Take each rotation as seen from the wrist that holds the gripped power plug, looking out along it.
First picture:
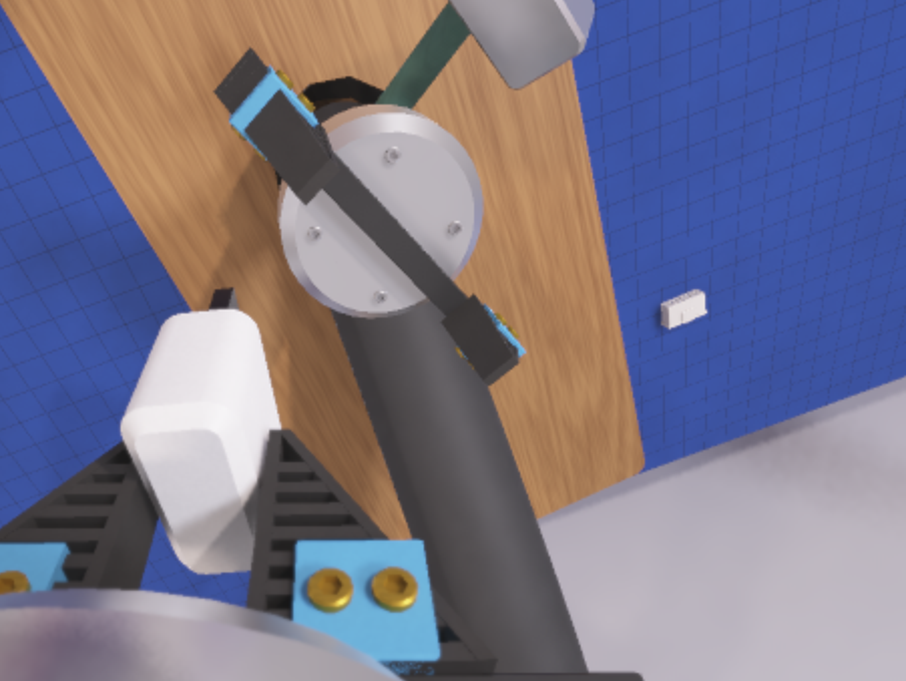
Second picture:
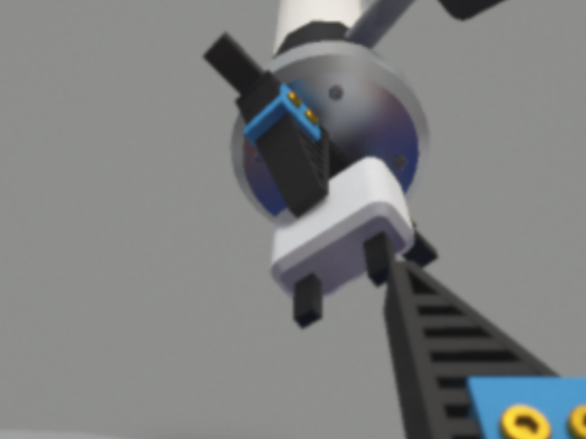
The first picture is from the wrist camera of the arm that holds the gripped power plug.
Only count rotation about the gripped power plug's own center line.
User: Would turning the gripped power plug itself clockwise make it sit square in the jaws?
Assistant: yes

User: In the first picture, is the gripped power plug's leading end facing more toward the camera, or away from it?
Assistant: away

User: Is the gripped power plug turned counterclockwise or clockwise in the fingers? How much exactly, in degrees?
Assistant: 6° counterclockwise
